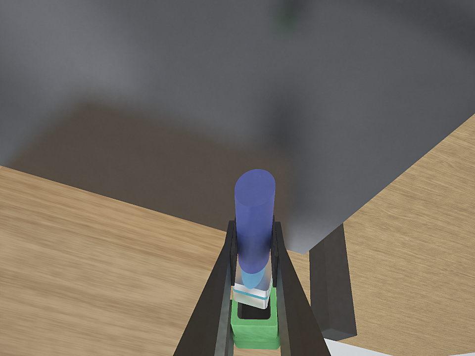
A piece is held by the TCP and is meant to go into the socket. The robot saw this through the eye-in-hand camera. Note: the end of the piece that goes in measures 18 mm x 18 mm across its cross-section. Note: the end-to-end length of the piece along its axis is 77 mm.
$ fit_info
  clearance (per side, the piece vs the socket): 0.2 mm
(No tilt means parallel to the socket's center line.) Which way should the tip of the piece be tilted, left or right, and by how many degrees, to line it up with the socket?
Right, 4 degrees
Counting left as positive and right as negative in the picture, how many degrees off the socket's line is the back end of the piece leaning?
-4°
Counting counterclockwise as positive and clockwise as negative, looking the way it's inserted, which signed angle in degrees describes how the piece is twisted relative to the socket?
-13°
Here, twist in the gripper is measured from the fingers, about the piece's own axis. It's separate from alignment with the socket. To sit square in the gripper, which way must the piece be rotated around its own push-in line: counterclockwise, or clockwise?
It must be rotated counterclockwise, by 13 degrees.
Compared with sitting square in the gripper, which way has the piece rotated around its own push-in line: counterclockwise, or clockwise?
It has rotated clockwise, by 13 degrees.
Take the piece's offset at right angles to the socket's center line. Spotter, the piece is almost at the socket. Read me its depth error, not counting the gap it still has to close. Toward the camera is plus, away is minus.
+3.1 mm
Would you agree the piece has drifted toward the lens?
Yes
